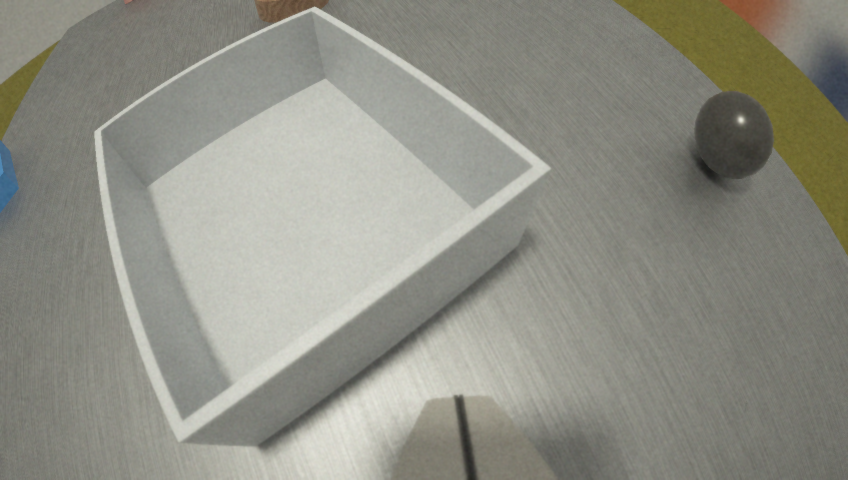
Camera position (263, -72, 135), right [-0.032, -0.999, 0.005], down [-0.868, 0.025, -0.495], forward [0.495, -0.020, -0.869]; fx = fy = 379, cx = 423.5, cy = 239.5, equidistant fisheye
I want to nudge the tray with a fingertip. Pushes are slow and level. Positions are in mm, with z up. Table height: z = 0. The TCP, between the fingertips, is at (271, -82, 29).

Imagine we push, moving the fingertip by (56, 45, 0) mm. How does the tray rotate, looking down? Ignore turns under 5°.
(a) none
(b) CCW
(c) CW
a
